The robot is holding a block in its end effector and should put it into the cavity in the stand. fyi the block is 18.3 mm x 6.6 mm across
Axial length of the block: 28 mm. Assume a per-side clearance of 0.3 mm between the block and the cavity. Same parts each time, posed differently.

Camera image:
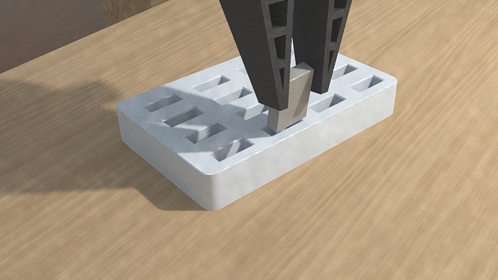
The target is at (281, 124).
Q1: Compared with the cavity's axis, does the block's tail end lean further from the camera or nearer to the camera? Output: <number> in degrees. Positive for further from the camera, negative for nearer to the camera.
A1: -11

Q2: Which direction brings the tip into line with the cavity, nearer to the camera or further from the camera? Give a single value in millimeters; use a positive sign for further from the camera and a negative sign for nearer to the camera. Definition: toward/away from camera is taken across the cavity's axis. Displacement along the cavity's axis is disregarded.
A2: 2

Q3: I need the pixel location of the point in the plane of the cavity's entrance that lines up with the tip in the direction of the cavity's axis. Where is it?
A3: (286, 126)

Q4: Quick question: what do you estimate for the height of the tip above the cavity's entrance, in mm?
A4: 3 mm

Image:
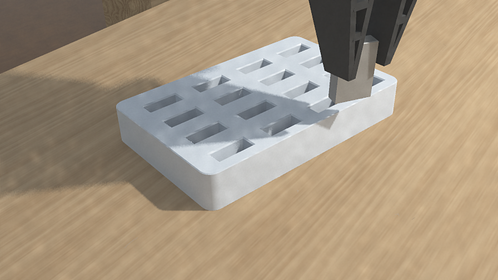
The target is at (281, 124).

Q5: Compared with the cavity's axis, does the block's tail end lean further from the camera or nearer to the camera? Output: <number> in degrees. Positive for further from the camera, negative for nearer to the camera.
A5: -2

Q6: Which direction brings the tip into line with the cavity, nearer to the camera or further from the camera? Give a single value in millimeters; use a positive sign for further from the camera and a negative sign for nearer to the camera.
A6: -8

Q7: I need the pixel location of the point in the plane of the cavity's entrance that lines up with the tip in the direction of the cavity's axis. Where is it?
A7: (347, 118)

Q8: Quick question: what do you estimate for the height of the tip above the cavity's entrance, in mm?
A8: 11 mm

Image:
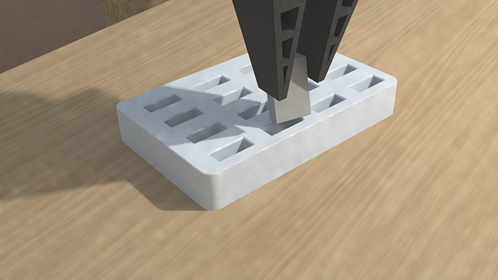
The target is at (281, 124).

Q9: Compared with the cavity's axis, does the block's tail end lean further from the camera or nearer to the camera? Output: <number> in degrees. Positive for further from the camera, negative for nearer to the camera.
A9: 12

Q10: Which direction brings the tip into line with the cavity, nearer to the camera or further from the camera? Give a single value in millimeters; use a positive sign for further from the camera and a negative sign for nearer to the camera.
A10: -3

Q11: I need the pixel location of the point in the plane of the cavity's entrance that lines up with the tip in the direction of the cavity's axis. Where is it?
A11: (290, 121)

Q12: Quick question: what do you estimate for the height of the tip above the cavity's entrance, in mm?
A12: 2 mm

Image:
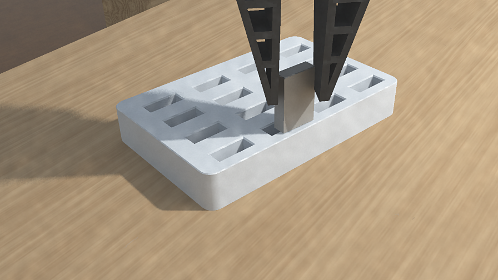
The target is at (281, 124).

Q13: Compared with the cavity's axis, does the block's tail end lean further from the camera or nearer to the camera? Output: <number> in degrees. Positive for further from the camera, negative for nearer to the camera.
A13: 0

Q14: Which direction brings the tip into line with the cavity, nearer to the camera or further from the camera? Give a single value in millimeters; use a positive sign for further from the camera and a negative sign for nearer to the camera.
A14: 0

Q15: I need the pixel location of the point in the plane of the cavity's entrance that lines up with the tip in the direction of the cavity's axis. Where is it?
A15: (294, 124)

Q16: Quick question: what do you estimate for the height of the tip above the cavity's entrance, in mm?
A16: 0 mm

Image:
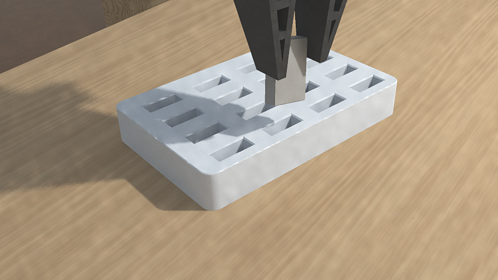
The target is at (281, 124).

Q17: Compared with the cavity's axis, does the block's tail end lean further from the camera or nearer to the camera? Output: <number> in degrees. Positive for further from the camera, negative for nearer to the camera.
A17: 16

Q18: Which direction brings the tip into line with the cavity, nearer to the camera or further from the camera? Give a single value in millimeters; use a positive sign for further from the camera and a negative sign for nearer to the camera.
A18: 3

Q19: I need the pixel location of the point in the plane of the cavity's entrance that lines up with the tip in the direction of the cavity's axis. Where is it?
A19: (284, 128)

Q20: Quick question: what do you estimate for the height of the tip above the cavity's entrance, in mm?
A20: 14 mm
